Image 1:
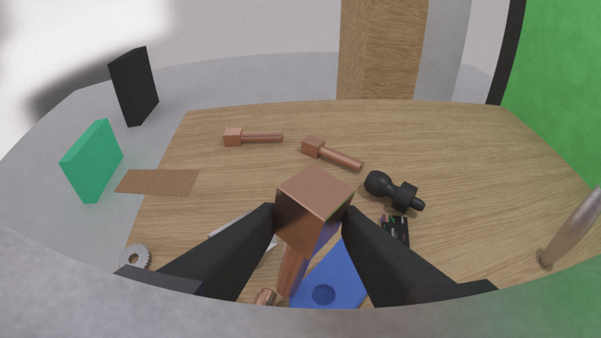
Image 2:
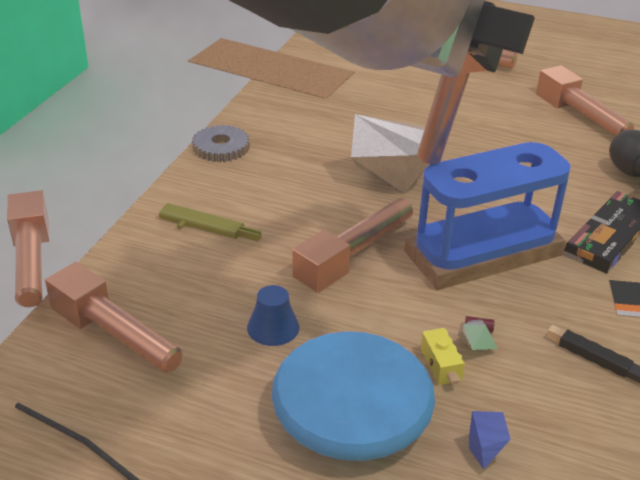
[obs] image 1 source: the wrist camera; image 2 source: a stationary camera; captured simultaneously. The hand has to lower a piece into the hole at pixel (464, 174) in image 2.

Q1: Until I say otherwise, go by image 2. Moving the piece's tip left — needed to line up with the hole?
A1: no
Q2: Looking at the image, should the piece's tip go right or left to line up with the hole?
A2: right
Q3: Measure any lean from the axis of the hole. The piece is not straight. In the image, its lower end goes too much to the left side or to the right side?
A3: left
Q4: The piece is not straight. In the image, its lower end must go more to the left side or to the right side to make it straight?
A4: right
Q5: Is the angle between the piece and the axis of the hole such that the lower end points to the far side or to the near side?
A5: far side
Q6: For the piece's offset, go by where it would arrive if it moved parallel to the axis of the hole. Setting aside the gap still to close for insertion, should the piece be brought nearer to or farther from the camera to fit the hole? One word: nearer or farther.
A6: nearer
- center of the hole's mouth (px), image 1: (323, 294)
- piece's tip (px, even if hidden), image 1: (286, 288)
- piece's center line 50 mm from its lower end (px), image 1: (298, 252)
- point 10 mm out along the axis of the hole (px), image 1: (324, 288)
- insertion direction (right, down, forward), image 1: [0.00, 0.77, 0.64]
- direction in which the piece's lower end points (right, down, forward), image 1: [-0.17, 0.75, 0.64]
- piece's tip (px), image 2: (428, 158)
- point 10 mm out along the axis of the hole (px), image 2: (466, 160)
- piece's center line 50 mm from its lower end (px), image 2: (450, 90)
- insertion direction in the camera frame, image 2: [-0.02, 0.79, 0.61]
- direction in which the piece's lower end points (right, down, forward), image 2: [-0.17, 0.73, 0.66]
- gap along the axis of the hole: 1 mm
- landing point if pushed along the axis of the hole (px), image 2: (428, 160)
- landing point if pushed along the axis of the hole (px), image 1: (286, 288)
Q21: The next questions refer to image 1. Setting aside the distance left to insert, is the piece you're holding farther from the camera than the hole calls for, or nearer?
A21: Farther
